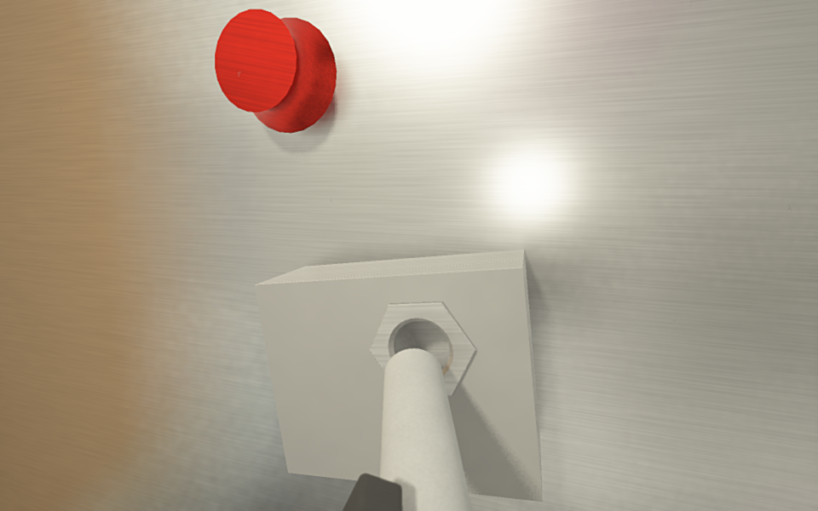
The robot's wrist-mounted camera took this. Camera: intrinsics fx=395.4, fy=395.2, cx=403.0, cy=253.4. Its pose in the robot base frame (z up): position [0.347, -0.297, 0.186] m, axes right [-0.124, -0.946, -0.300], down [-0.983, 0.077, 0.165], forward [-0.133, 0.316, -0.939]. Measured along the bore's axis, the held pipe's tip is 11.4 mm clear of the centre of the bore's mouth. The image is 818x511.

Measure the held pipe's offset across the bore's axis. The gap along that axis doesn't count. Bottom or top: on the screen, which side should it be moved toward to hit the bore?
top

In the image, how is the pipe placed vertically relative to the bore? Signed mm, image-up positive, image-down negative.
-4.6 mm

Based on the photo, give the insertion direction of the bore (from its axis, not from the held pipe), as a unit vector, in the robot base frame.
[0.00, 0.00, -1.00]

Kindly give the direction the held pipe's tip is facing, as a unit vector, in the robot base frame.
[0.13, 0.31, -0.94]

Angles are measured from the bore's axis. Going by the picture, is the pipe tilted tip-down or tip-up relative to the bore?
tip-up

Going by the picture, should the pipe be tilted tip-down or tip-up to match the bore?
tip-down

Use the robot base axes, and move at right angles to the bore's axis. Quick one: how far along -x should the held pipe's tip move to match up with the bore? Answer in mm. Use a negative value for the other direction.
-4.6

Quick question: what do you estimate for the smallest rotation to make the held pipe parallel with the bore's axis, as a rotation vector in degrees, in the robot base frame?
[-18, 7, 0]

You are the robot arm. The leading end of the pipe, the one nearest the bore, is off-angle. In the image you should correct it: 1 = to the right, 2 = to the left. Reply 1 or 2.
1

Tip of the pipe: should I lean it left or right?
Right.

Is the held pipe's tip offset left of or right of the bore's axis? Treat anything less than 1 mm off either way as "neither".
neither

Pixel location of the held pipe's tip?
[413, 374]

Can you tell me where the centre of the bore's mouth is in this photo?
[419, 350]

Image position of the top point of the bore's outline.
[420, 322]

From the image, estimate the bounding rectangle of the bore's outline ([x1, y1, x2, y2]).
[392, 322, 448, 377]

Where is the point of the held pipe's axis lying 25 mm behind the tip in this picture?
[417, 419]

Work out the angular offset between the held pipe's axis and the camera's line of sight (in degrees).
32

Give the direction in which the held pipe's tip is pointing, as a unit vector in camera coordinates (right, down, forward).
[-0.02, -0.26, 0.97]

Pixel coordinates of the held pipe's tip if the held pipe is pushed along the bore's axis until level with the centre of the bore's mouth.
[421, 361]

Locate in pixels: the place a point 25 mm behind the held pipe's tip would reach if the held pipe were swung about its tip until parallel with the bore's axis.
[390, 411]
